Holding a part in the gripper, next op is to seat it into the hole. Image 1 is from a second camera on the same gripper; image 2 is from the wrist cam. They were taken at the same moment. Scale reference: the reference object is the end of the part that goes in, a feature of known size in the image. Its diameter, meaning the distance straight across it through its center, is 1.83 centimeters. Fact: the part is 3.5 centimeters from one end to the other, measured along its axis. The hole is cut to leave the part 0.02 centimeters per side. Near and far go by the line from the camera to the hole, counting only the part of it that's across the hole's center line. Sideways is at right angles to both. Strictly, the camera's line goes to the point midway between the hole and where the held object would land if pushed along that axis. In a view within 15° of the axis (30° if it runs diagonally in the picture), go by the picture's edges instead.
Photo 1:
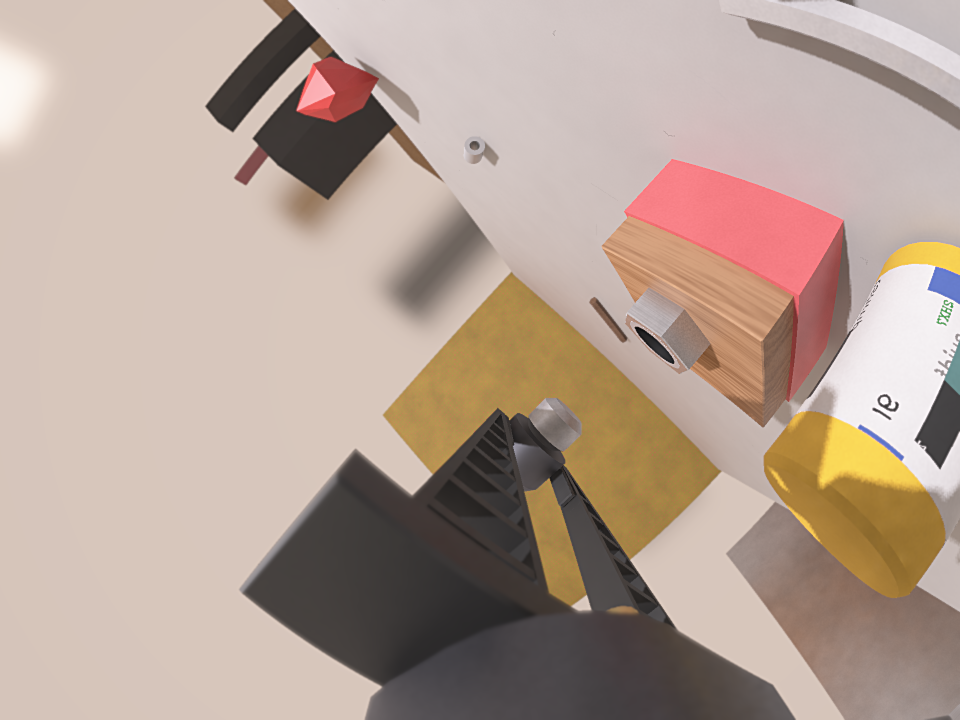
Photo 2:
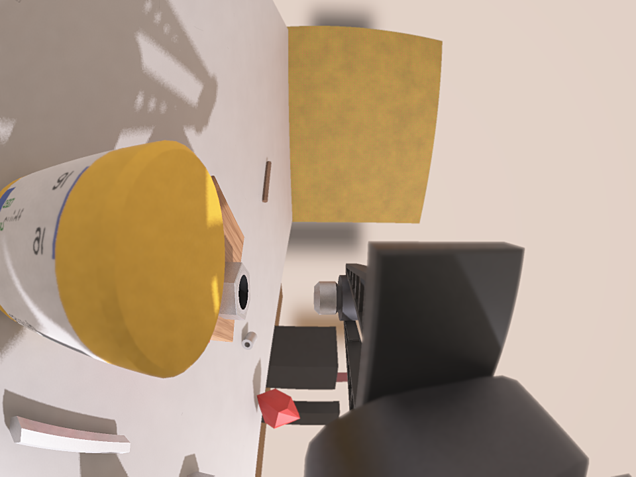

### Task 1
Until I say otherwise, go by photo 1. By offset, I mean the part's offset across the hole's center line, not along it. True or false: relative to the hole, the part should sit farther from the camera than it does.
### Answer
False
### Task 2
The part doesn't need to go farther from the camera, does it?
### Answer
No, it doesn't.
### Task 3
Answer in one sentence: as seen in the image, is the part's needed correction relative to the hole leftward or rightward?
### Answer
Its needed correction is rightward.
